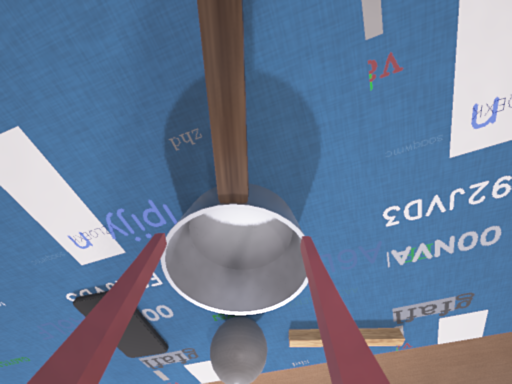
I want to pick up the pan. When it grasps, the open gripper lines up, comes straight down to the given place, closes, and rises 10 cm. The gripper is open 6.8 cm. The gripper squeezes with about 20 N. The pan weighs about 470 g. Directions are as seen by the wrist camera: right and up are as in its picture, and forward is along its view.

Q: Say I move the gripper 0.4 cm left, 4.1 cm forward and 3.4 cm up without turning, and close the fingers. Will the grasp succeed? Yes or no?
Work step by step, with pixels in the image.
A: Open fingertips: [183, 177] and [283, 179]
Their height above the table: 5.0 cm
Way in: clear.
Between the pads: nothing. They close 0.3 cm short of it.
Answer: No

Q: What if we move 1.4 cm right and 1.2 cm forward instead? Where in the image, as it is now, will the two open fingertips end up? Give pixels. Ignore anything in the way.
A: [199, 233] and [321, 235]

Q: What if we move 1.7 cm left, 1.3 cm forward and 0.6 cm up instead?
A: [144, 223] and [266, 225]

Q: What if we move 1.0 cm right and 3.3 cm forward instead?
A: [202, 228] and [306, 230]

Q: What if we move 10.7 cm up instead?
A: [165, 25] and [301, 29]
